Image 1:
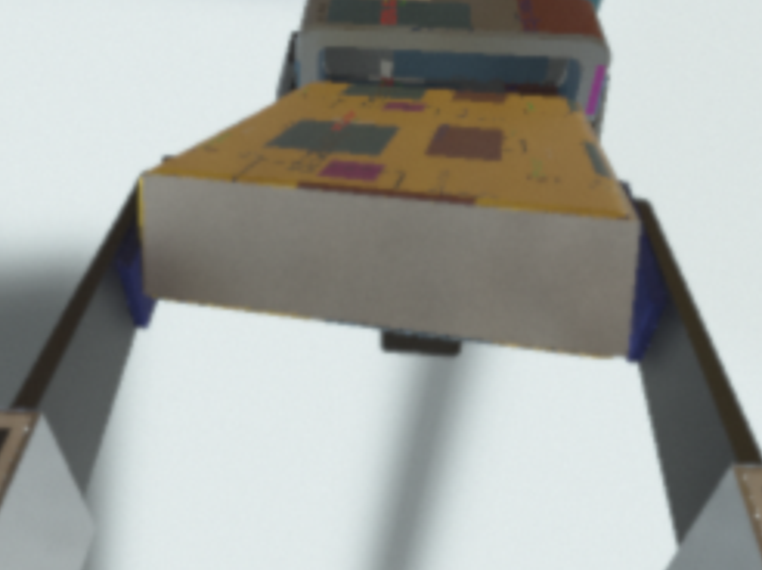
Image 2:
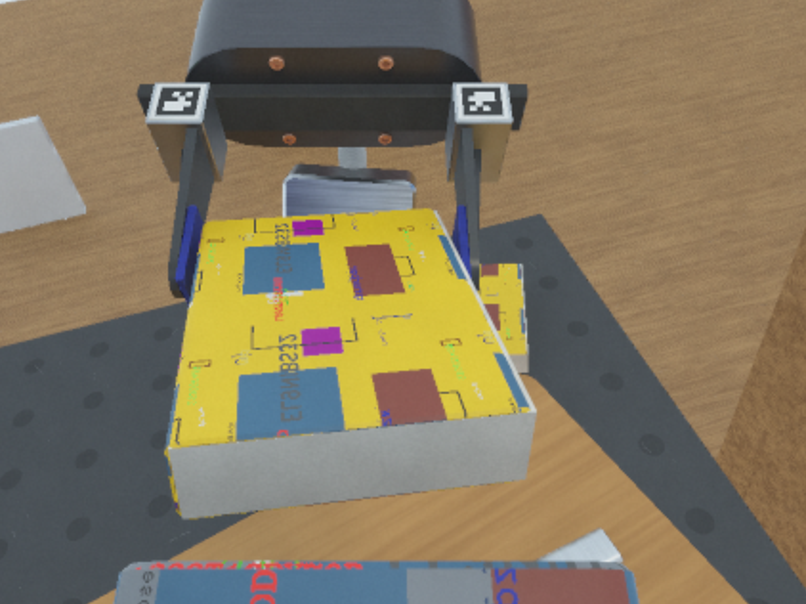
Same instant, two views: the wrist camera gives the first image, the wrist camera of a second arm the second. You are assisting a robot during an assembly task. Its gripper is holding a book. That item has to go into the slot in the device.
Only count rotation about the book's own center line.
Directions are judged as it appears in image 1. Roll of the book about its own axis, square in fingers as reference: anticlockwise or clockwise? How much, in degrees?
Anticlockwise, 1 degree
